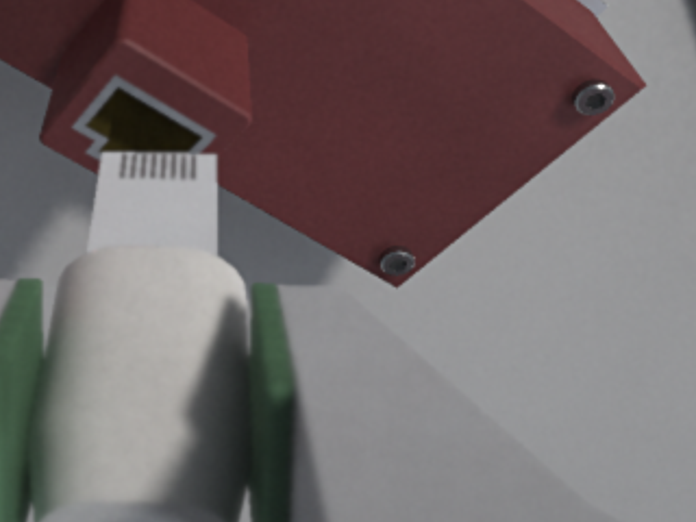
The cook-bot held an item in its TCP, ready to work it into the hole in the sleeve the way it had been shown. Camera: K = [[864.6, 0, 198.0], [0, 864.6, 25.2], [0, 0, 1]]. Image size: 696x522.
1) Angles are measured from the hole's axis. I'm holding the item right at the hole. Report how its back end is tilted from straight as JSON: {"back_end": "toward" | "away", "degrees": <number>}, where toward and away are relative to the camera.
{"back_end": "away", "degrees": 2}
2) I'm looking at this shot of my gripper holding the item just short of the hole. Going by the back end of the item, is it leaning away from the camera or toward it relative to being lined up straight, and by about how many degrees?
Away from the camera, 2°
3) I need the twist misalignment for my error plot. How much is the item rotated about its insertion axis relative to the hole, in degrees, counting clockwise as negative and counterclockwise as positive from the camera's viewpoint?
35°
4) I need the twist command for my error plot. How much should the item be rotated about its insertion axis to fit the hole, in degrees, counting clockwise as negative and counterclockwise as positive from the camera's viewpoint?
-35°
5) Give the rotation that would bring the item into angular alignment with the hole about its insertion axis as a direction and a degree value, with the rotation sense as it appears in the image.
clockwise 35 deg
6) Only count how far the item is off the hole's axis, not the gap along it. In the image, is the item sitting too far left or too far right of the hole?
Right
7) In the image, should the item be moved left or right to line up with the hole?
Left
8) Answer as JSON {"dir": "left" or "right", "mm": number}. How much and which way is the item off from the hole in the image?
{"dir": "right", "mm": 2}
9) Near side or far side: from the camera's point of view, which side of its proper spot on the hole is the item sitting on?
Near side
